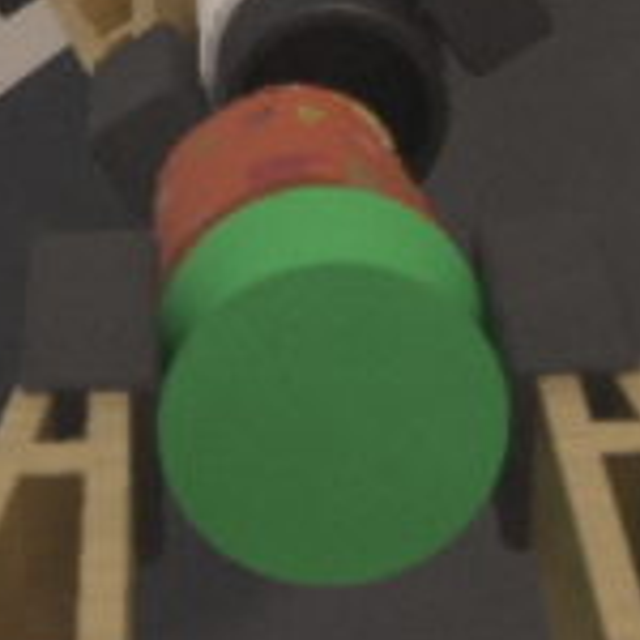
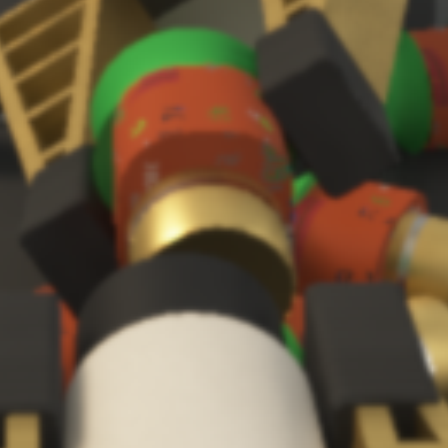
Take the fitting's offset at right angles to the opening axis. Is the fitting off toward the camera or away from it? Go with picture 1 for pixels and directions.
away
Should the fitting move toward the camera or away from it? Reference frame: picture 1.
toward
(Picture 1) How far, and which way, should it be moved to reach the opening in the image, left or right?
5 mm right
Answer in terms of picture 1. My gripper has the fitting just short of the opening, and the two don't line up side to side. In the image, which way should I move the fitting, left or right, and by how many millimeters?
Right, 5 mm
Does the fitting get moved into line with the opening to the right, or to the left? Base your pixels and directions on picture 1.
right
